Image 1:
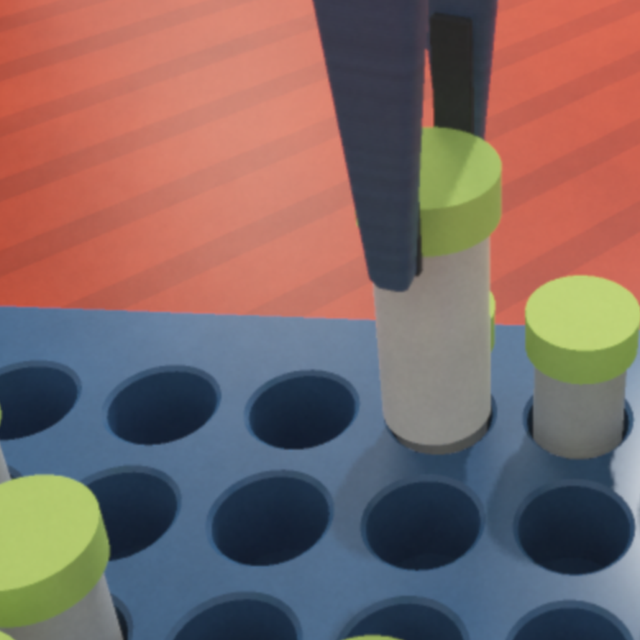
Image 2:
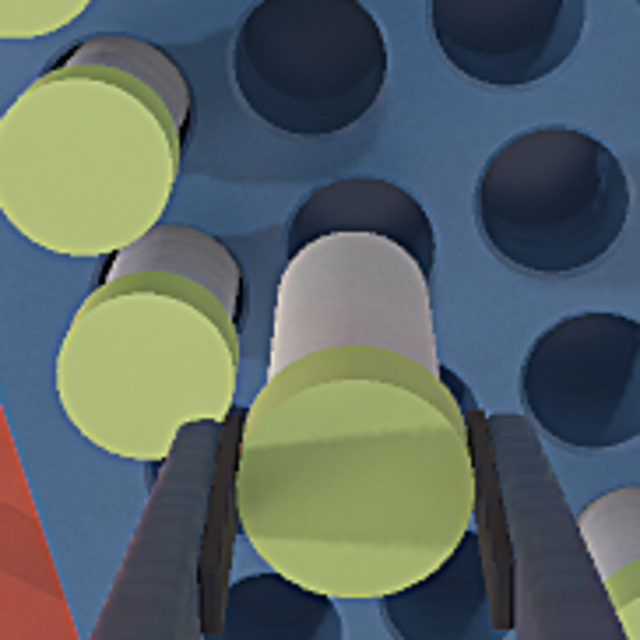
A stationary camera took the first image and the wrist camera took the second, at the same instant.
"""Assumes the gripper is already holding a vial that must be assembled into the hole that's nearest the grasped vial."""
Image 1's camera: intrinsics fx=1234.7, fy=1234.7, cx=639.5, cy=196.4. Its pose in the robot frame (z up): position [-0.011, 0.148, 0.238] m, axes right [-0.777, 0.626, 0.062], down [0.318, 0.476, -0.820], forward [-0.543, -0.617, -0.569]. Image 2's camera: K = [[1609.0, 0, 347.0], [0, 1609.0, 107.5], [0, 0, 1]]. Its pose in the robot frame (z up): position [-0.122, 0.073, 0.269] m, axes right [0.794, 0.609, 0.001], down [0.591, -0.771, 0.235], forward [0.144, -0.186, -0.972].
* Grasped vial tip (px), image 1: [437, 410]
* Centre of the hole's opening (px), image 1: [423, 520]
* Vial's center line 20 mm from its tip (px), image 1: [433, 314]
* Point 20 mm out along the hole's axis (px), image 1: [418, 438]
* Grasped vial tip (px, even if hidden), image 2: [353, 299]
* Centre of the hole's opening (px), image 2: [361, 250]
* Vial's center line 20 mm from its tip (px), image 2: [353, 368]
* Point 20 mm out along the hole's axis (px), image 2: [362, 305]
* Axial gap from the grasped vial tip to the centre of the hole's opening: 26.1 mm
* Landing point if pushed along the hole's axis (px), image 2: [352, 228]
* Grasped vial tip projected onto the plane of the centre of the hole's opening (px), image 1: [442, 519]
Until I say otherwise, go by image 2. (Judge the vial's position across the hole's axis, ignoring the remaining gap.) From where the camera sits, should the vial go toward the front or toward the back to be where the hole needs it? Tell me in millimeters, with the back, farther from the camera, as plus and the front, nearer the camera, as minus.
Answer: +3.0 mm
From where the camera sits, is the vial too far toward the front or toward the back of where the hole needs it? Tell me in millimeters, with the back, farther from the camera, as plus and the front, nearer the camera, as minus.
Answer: -3.0 mm
